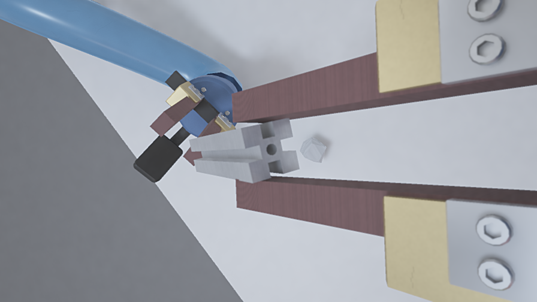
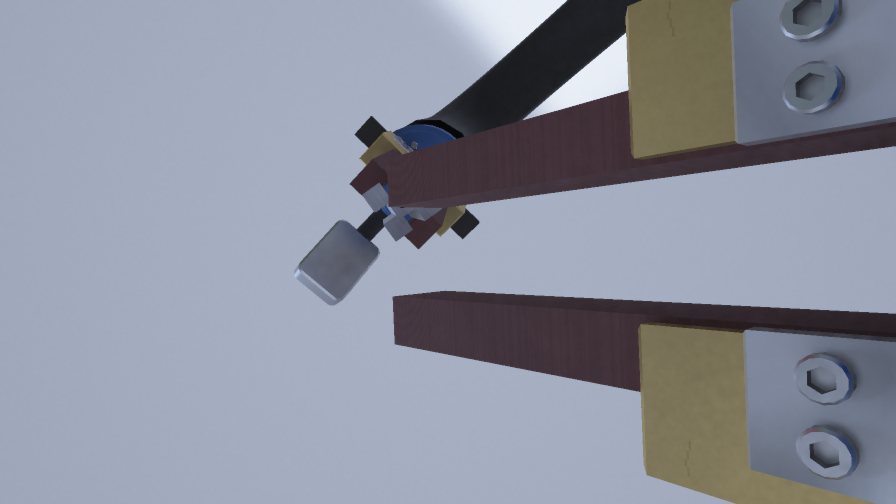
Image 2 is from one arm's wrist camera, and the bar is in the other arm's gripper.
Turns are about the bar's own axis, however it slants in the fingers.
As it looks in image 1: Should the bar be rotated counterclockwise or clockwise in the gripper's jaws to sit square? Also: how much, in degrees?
11 degrees clockwise
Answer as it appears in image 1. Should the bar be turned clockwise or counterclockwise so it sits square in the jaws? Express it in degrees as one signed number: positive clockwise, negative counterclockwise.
+11
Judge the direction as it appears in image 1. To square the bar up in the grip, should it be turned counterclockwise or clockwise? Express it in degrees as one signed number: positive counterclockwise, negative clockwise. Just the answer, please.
-11
